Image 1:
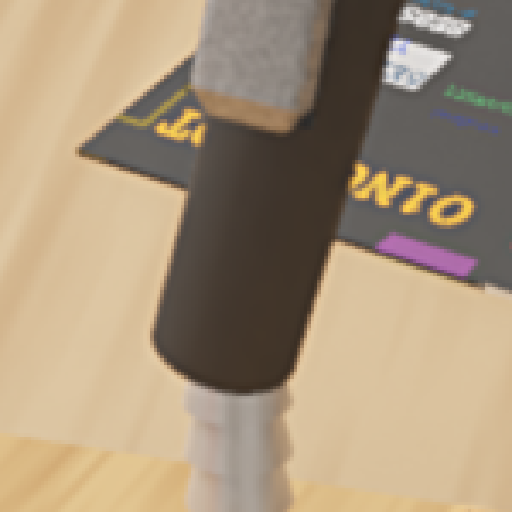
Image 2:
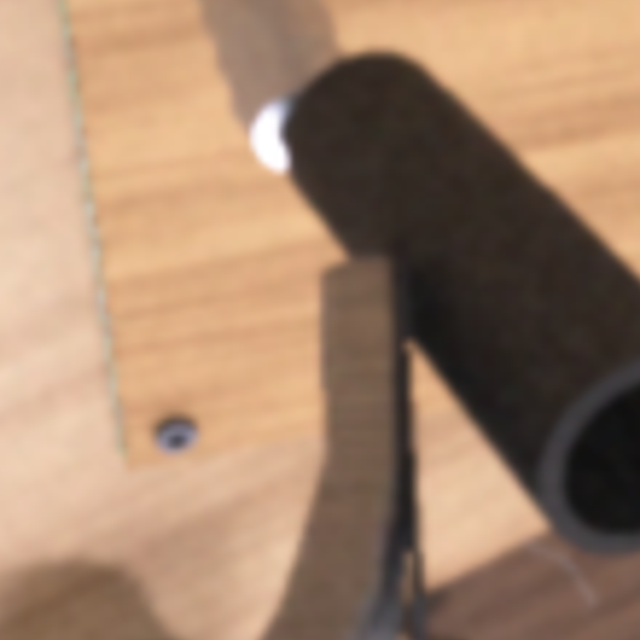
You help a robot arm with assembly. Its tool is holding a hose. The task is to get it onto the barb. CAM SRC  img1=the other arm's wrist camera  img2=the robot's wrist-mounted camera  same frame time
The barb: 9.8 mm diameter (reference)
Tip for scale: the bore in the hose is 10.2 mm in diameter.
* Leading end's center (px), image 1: (223, 350)
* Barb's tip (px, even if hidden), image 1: (236, 353)
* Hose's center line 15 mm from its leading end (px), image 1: (263, 208)
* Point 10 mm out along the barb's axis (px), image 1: (233, 248)
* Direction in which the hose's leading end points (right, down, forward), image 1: [-0.29, 0.76, 0.58]
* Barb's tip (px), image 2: (306, 129)
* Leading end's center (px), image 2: (365, 134)
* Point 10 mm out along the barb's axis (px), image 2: (341, 221)
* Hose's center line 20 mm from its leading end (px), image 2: (470, 253)
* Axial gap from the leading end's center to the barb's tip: 2.0 mm
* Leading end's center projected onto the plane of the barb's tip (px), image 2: (357, 116)
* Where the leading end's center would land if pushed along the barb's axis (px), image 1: (224, 372)
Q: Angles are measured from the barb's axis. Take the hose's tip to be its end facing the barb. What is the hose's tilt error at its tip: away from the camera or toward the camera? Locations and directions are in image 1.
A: The tip is off by 11° away from the camera.
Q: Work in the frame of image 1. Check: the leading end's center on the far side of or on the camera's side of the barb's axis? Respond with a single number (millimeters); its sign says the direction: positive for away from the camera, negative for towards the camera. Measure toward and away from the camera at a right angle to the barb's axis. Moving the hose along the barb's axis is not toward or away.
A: -3.7
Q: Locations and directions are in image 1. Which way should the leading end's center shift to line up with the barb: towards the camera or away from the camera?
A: Away
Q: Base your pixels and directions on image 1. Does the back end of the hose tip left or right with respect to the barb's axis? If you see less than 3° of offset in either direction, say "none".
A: Right
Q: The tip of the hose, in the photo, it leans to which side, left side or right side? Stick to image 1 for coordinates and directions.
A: left
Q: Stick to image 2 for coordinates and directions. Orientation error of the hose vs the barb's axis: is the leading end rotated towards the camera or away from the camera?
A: Away
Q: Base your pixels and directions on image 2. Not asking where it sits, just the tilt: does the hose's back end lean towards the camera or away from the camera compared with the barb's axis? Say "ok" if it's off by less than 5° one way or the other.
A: Towards
